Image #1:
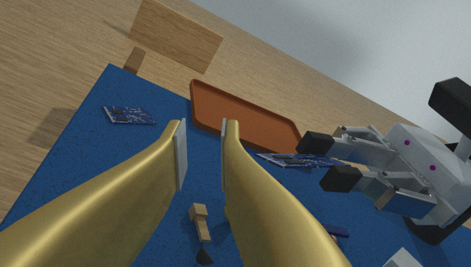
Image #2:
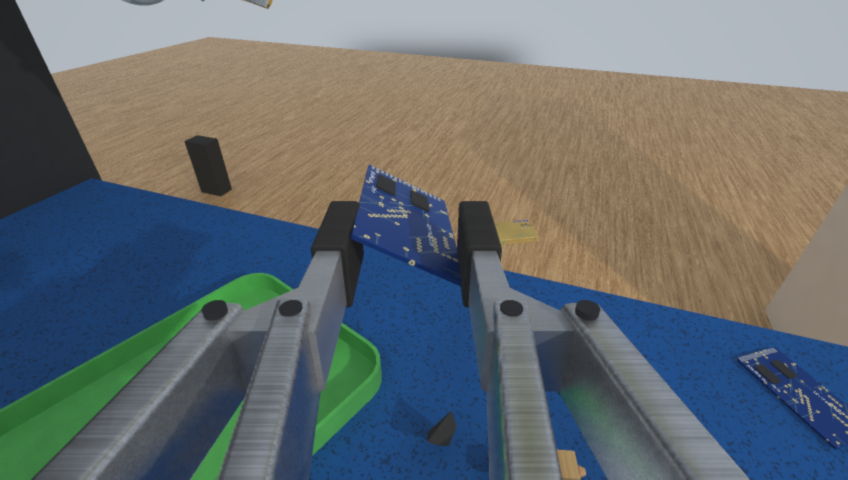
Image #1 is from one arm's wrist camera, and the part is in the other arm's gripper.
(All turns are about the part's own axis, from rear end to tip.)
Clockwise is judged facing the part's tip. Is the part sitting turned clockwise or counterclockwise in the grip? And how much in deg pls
28° counterclockwise
